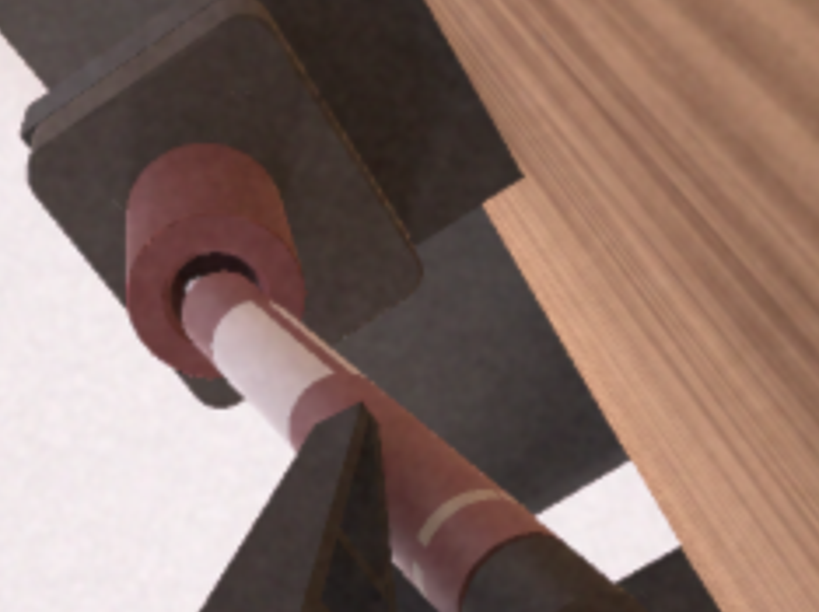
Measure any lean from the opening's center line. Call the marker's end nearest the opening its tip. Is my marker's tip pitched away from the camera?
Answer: Yes.
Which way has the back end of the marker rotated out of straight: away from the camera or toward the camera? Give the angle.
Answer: Toward the camera, 7°
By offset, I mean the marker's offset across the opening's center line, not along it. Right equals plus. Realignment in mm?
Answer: 3.6 mm
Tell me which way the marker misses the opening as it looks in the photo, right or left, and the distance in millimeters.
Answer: Left, 3.6 millimeters
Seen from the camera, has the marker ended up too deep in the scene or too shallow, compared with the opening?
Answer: Too shallow
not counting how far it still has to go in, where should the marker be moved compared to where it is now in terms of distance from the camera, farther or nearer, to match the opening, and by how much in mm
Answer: farther, 5.9 mm
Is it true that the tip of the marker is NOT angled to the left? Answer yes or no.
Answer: no
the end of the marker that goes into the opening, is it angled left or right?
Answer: left
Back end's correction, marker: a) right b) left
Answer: b
